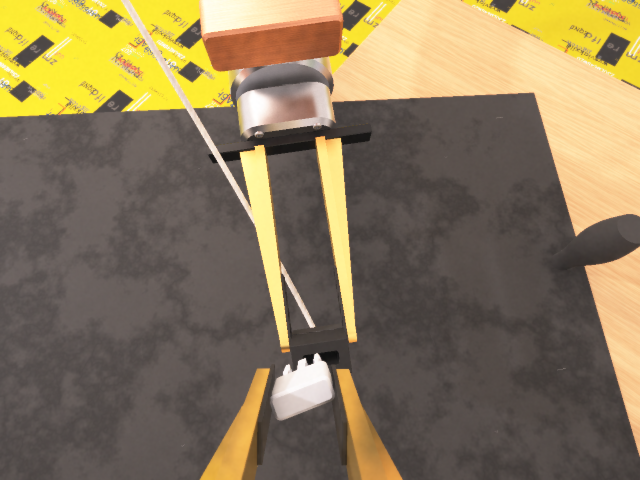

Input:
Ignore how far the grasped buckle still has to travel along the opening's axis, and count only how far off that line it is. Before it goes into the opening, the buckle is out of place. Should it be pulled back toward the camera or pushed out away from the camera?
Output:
Pushed out

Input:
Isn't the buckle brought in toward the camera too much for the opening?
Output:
Yes

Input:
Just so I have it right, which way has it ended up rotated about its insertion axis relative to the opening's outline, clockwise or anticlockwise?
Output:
Anticlockwise

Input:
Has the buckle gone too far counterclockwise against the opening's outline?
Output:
Yes

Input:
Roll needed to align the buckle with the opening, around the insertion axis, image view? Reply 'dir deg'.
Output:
cw 12.5

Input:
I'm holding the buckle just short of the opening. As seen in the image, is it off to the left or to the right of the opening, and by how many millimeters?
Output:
To the left, 8 mm

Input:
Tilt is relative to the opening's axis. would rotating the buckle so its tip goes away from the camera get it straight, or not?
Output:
no

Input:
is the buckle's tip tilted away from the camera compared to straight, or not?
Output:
yes

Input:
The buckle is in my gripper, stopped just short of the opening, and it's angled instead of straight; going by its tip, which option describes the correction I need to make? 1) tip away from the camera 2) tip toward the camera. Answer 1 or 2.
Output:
2

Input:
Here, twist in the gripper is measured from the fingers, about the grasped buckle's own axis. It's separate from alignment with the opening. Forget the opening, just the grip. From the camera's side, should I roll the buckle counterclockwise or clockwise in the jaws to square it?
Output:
clockwise
